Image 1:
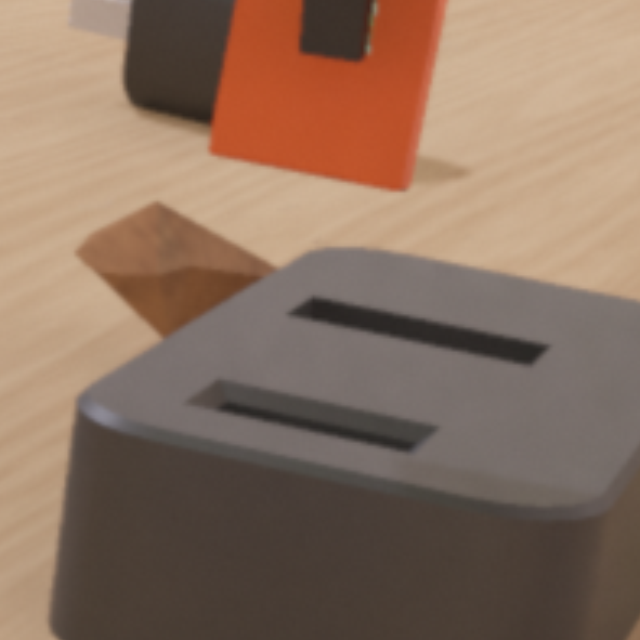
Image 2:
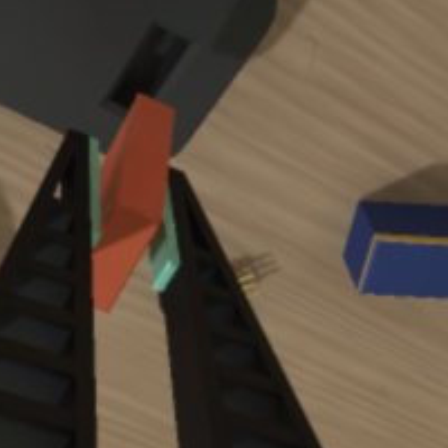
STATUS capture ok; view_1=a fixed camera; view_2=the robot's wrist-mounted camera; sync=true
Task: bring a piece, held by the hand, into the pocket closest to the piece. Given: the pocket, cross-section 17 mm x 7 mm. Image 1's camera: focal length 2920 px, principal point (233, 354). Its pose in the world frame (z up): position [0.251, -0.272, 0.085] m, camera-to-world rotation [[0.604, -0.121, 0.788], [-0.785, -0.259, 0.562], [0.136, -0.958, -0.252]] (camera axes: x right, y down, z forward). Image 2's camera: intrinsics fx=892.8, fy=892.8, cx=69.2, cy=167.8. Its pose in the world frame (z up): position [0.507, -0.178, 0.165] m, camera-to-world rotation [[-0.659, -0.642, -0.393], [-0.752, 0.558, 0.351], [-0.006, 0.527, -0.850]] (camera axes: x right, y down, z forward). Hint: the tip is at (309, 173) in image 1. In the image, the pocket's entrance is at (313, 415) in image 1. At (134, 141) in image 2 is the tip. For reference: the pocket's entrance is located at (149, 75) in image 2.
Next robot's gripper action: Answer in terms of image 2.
Swing the piece's back end 7° to the right and 6° further from the camera, pivoting on its tip. Twist it 6° clockwise, as seen from its back end. Move the piece 0.0040 m to the right and 0.0018 m nearer to the camera. Then push it straight in.
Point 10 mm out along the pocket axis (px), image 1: (330, 299)
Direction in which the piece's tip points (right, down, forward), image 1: [-0.19, 0.98, 0.10]
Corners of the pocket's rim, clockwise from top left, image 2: (158, 28), (192, 46), (141, 120), (109, 104)
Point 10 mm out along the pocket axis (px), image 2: (154, 101)
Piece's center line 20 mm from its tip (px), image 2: (123, 201)
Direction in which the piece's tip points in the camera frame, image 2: [0.15, -0.45, 0.88]
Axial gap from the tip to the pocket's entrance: 0.0195 m
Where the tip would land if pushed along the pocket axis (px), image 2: (128, 87)
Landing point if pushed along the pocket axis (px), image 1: (275, 400)
